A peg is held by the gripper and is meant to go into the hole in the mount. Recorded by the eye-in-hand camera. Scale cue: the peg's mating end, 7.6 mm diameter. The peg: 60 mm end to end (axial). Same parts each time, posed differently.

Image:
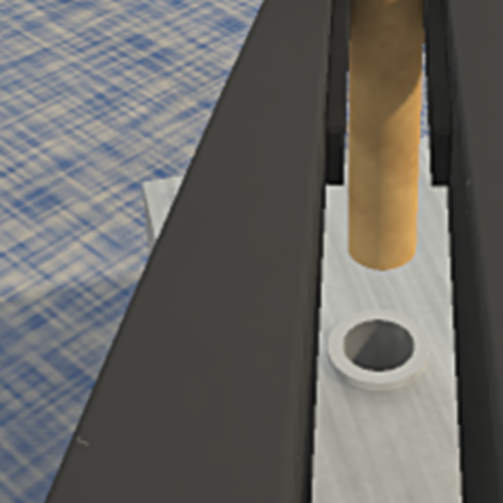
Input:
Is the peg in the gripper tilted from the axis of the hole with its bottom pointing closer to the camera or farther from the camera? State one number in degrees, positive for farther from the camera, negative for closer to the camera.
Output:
0
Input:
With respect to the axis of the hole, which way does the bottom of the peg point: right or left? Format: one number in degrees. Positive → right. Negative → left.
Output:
0
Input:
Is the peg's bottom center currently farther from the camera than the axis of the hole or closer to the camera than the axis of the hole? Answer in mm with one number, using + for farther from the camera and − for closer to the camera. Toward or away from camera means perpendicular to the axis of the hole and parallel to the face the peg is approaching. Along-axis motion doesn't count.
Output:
+0.1
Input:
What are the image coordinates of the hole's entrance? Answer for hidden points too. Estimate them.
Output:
(378, 345)
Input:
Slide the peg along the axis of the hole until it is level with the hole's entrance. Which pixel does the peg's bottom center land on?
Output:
(379, 344)
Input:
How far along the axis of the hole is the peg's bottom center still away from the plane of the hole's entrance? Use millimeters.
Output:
13.7 mm

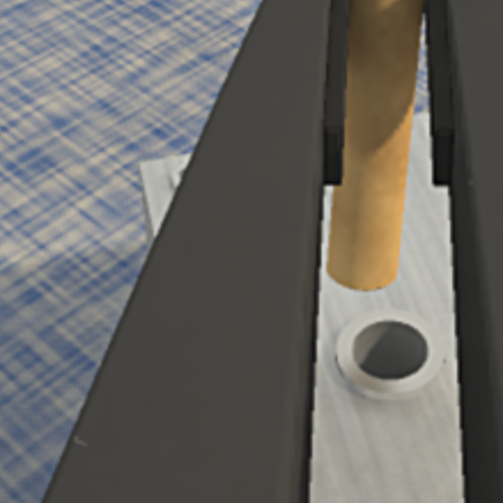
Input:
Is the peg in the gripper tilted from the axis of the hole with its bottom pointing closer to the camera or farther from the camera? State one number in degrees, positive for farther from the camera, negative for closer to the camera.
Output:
-15
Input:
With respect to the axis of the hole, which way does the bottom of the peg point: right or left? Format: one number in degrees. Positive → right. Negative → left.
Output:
-4
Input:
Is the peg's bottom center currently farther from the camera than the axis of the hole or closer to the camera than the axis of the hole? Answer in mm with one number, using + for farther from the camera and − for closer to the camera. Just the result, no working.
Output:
+2.0
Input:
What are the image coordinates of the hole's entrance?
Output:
(390, 349)
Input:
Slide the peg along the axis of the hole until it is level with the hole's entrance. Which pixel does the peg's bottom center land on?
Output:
(360, 335)
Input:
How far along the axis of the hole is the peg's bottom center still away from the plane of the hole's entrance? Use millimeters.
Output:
9.1 mm

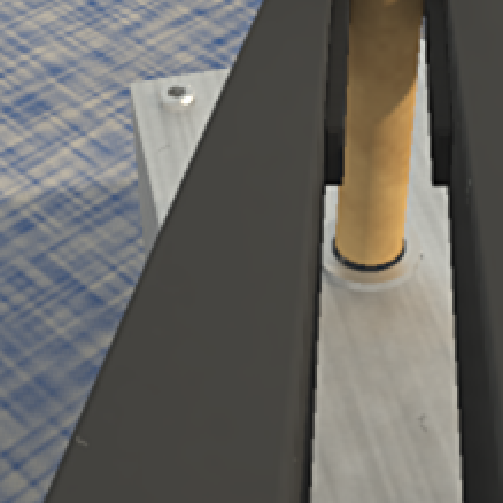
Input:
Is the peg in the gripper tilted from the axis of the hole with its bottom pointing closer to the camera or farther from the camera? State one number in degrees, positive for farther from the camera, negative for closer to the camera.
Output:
-1
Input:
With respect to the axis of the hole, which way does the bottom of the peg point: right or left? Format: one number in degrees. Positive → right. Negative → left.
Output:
-2
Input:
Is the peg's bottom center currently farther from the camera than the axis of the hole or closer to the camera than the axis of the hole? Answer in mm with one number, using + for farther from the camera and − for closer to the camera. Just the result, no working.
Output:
-0.1
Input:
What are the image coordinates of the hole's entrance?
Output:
(368, 245)
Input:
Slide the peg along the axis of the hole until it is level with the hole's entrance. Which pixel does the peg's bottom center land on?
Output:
(368, 246)
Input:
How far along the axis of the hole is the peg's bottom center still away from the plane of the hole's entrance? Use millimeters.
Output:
0.3 mm

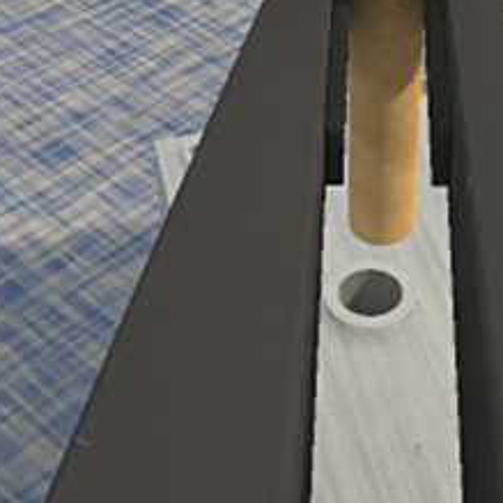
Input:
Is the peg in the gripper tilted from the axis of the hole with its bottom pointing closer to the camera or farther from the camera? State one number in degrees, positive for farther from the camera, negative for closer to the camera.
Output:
+6
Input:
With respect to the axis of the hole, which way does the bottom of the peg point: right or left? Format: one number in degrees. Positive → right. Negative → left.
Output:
0
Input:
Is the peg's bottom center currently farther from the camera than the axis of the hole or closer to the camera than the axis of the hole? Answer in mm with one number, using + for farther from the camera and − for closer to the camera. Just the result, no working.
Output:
-8.8
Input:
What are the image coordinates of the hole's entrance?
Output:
(370, 292)
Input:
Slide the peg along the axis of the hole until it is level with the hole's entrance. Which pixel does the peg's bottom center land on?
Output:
(378, 345)
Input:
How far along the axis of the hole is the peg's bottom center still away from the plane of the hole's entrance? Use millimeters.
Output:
19.4 mm

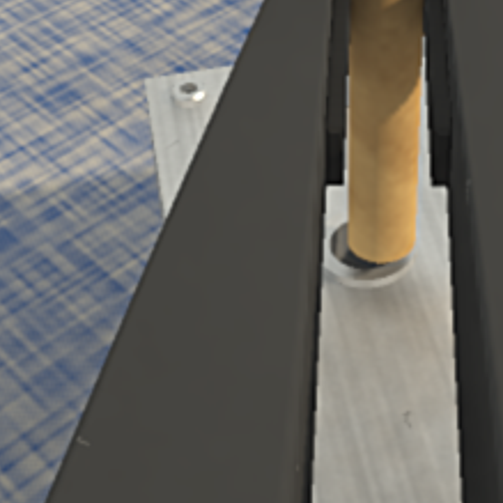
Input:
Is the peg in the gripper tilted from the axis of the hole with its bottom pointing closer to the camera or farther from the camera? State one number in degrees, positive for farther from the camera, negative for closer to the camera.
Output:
-1
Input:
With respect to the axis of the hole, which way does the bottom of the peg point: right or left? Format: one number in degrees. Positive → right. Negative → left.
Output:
-2
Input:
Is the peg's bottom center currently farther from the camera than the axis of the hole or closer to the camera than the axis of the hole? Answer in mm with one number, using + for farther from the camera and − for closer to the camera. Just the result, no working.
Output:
-2.5
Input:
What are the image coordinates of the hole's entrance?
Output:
(365, 242)
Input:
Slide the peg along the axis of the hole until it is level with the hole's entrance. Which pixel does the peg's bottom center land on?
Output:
(381, 257)
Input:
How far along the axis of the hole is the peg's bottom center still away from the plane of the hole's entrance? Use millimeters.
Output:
2.5 mm

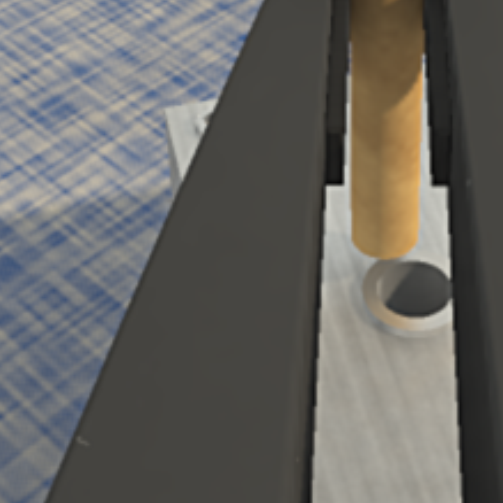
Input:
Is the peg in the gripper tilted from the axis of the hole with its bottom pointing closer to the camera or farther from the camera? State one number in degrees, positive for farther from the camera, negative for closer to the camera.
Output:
-2
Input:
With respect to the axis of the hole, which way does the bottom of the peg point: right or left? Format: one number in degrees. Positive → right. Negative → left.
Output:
+1
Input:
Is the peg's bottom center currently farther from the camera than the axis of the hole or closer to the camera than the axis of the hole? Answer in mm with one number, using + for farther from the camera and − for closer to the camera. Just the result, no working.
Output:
+4.6
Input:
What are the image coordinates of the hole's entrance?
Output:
(414, 288)
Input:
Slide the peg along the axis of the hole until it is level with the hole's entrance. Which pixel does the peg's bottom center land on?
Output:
(384, 256)
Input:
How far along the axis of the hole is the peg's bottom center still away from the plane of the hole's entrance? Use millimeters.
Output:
3.0 mm
